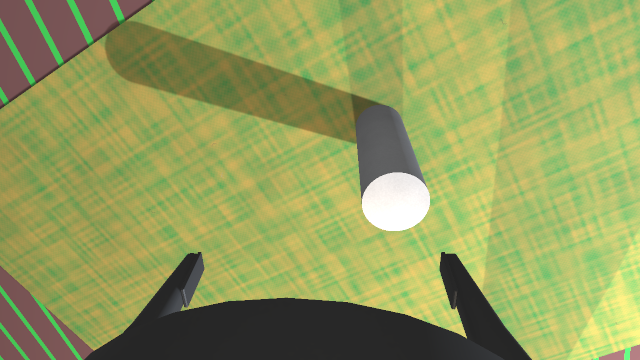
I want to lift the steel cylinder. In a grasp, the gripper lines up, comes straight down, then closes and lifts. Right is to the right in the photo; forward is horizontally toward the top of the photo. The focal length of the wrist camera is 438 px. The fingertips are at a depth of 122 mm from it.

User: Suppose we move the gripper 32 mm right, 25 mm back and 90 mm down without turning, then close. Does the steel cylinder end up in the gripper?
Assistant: Yes.
